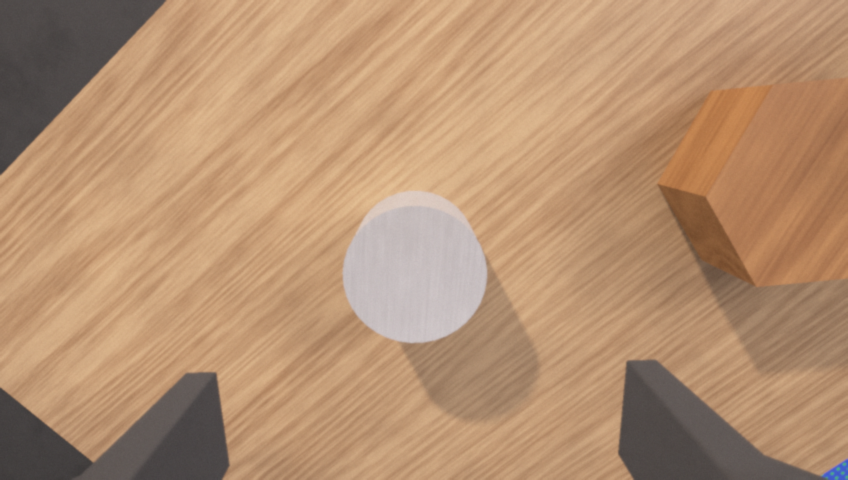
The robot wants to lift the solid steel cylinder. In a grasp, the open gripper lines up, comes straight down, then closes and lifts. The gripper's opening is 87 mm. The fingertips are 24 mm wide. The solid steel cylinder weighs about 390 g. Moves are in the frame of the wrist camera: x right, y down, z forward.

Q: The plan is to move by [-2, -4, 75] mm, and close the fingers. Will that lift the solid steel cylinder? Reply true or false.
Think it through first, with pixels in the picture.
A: Open fingertips: [301, 334] and [532, 328]
Their height above the table: 8 mm
Way in: clear.
The fingers overlap it by 23 mm from their tips.
They meet a corner or a slope.
That's too steep for friction to hold.
Answer: false

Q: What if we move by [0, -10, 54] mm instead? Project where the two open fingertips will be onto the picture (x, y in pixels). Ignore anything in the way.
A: [292, 329] and [554, 322]
